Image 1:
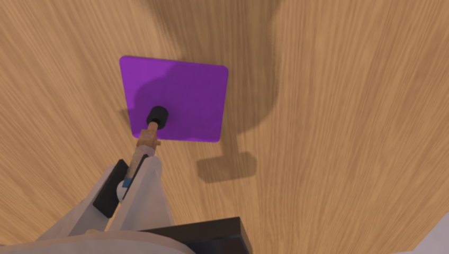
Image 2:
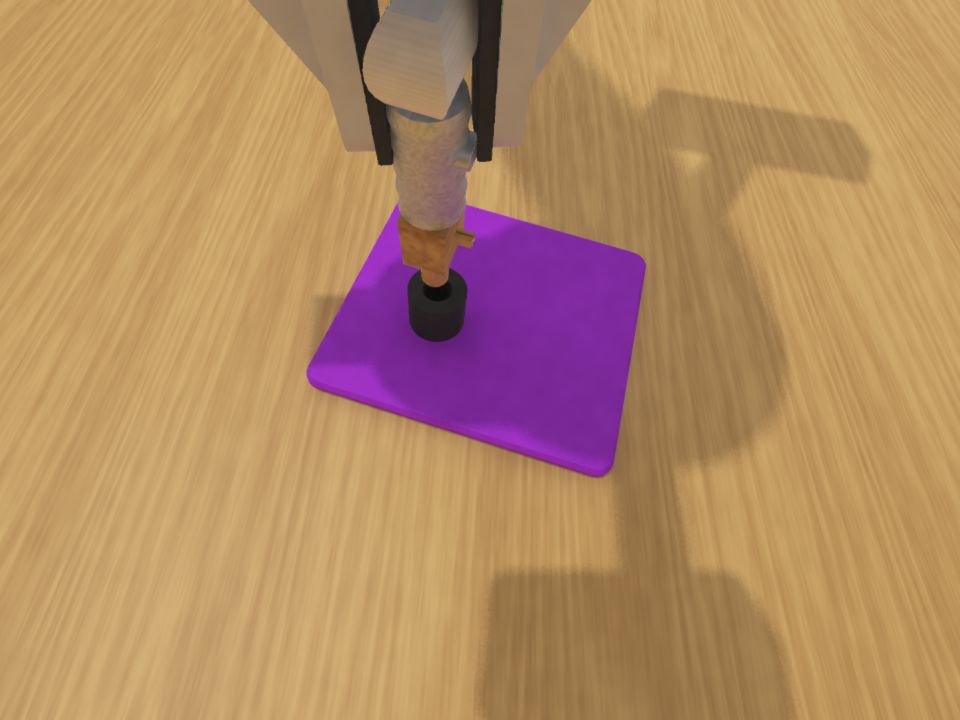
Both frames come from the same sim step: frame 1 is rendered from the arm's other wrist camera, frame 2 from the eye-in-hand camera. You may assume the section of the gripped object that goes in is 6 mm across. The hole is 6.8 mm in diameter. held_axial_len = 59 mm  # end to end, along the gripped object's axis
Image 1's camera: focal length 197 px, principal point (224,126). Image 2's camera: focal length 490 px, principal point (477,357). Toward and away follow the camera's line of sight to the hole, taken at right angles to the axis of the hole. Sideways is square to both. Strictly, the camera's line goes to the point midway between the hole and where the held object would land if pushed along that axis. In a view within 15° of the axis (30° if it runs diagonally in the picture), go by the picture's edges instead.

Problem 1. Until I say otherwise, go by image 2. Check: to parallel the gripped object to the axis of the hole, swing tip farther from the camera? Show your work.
If it were straight, the gripped object would be seen about 38° from end-on
It's seen about 31° from end-on
Its tail end leans 38 - 31 = 7° closer to the camera, so its tip points farther from the camera
Final answer: no
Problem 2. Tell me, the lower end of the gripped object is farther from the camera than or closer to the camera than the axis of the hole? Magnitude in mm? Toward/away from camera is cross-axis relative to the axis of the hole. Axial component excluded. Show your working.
Image 2: tip at (435,275), hole at (437,289)
Image 1: tip at (153,125), hole at (156,122)
Let g be the gap along the axis, d the offset away from image 2's camera, and s the offset to the right in image 2
s ≈ -0.6 mm
In image 2 it looks 2.9 mm out along the axis: 0.6 g + 0.8 d = 2.9
In image 1 it looks 2.5 mm out along the axis: 0.59 g - 0.62 d - 0.52 s = 2.5
Solving: g = 4.2 mm, d = 0.5 mm
Final answer: 0.5 mm farther
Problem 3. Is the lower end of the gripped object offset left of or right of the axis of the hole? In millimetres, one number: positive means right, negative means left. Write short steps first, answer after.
Tip at (435,275), hole at (437,289)
Gap along the axis ≈ 4.2 mm
Pushed straight in, it lands at (434,287)
Its miss has a component of 2.6 px left
Scale that way ≈ 4.42 px/mm
Offset = 2.6 / 4.42 = 0.6 mm
Final answer: -0.6
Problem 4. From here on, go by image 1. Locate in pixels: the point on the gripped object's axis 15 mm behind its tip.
(148,140)
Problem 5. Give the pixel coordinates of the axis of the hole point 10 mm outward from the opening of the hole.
(152,130)
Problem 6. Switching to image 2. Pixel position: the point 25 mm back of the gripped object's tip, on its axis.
(432,200)
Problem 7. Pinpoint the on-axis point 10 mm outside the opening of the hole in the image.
(438,260)
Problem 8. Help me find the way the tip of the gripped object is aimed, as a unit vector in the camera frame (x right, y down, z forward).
[-0.06, 0.36, 0.93]
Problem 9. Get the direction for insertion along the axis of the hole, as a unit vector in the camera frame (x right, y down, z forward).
[-0.09, 0.48, 0.87]
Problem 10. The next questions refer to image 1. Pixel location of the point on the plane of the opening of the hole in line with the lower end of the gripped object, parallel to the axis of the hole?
(155,121)
